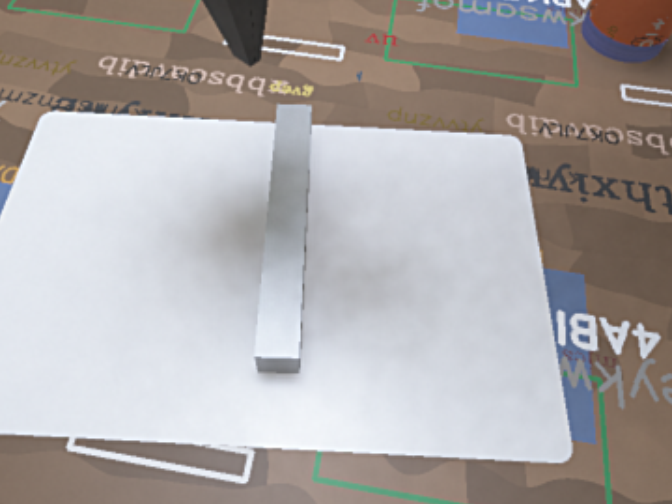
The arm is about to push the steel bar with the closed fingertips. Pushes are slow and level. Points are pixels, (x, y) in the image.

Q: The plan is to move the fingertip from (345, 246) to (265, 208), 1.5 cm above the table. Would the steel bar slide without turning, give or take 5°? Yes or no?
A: Yes
